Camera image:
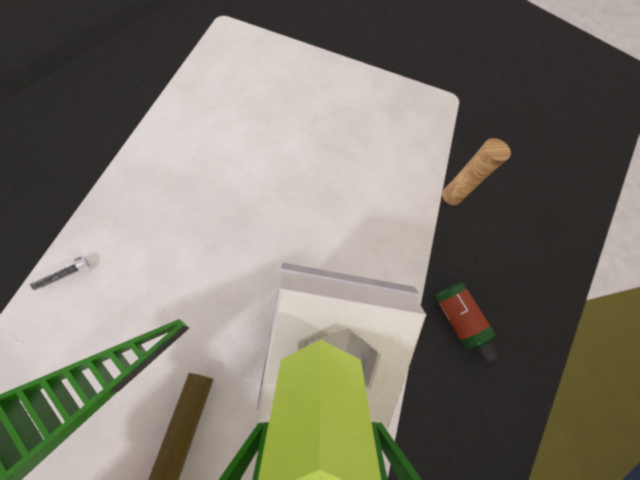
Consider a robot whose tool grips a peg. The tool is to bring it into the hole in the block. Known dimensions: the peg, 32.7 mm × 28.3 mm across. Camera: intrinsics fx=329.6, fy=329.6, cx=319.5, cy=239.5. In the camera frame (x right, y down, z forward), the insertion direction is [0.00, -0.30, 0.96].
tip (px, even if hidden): (320, 376)
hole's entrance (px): (339, 365)
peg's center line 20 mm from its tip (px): (320, 421)
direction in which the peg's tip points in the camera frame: [0.01, -0.30, 0.95]
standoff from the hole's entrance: 11.3 mm
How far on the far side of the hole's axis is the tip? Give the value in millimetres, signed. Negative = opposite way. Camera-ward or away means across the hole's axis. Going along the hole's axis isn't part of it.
-4.7
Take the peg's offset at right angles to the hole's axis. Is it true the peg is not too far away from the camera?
Yes
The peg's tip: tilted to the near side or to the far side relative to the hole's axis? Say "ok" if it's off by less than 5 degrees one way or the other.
ok
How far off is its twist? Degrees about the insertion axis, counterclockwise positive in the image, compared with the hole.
+11
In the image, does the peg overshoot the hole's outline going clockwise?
No.
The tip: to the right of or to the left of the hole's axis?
left
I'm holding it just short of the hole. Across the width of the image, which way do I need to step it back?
To the right.
